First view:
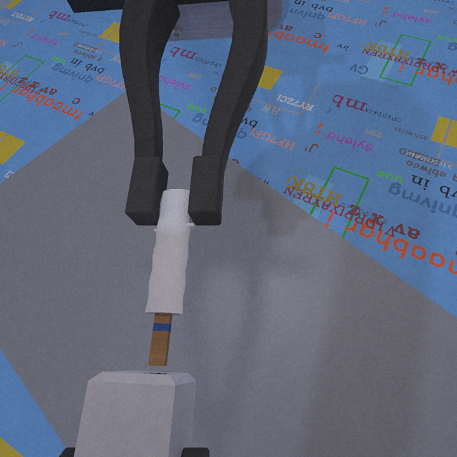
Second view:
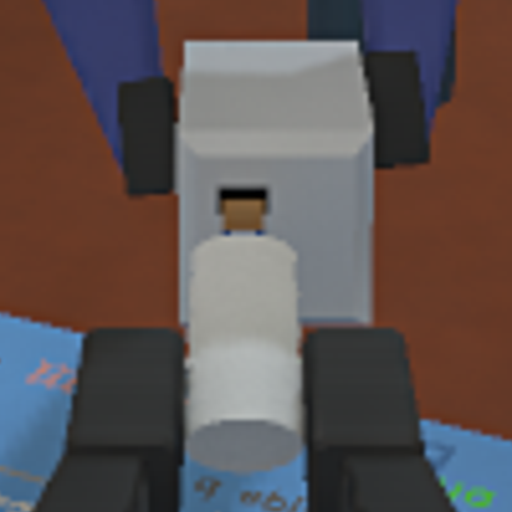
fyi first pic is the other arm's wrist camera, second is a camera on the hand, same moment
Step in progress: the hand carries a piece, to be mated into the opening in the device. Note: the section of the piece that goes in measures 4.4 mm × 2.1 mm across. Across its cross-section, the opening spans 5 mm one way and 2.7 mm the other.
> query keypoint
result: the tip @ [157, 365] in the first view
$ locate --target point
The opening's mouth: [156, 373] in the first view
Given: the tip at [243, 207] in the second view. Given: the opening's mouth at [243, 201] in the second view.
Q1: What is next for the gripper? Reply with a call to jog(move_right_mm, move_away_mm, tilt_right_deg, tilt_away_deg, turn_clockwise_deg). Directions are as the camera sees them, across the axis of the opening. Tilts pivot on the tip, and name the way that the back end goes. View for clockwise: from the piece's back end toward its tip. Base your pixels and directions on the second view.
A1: jog(0.0, 0.0, 0, 0, 0)
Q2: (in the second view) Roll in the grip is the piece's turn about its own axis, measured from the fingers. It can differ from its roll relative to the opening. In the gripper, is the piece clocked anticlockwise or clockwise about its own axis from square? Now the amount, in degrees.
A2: Can't tell exactly from this view: probably between 27 deg clockwise and 6 deg anticlockwise. A closer look or another angle would help.
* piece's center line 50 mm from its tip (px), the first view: [177, 196]
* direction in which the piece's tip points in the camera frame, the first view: [-0.04, 0.93, -0.37]
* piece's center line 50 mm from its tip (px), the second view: [244, 438]
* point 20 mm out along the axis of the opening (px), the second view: [243, 278]
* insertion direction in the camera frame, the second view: [0.00, -0.31, 0.95]
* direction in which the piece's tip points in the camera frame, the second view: [0.00, -0.31, 0.95]
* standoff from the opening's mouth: 0.2 cm
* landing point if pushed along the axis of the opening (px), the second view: [243, 201]
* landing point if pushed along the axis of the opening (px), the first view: [156, 373]
